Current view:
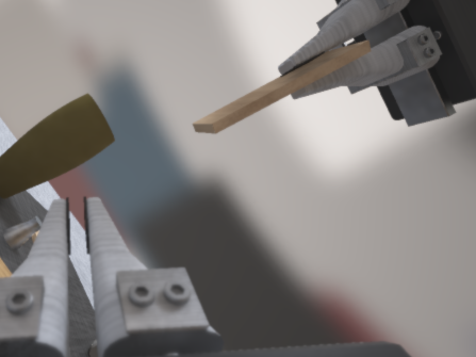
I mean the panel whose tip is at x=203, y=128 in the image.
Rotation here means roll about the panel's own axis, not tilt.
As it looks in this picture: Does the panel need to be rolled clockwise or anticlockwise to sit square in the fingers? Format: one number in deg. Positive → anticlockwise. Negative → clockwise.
+14.5
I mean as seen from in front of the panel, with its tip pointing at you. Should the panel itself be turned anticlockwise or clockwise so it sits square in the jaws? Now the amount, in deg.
Anticlockwise, 14.5°
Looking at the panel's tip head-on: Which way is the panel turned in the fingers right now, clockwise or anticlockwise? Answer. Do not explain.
Clockwise
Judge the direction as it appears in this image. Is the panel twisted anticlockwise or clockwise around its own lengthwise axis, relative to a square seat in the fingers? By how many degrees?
Clockwise, 14.5°
